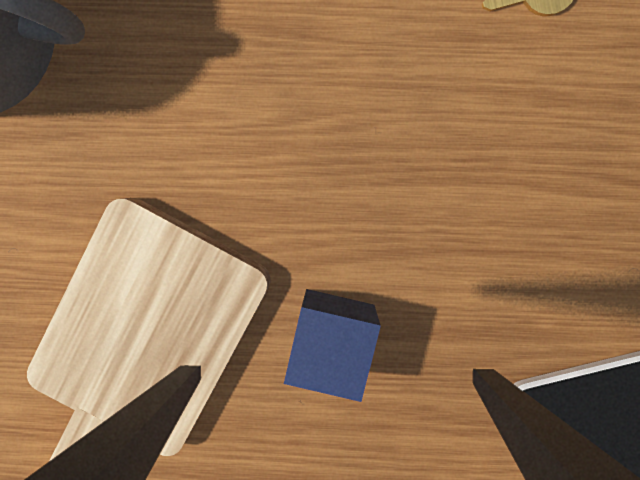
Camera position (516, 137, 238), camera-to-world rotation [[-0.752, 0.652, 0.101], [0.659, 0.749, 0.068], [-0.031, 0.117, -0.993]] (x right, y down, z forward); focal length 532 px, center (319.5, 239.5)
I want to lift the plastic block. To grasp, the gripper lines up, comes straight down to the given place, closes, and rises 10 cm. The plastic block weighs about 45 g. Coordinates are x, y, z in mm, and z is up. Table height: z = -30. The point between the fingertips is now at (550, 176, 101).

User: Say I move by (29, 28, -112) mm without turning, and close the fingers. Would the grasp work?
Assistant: Yes.

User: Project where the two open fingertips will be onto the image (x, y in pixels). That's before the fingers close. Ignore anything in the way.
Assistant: (255, 368) and (403, 370)

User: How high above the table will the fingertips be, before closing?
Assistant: 19 mm

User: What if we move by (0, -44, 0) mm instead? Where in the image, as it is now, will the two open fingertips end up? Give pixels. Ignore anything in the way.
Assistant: (89, 250) and (364, 251)

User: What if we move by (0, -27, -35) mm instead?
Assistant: (172, 272) and (391, 274)
